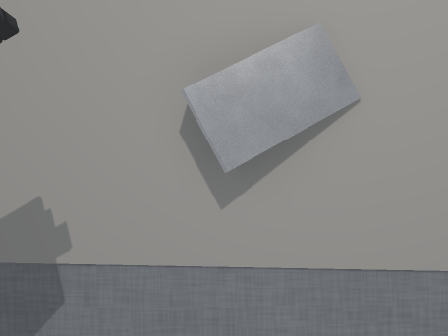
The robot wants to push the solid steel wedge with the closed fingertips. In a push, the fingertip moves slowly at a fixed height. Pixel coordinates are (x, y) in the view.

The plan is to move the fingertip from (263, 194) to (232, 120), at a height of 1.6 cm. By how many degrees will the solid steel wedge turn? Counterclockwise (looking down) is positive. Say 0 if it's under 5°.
-25

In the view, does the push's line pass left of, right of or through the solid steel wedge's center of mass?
Left of it
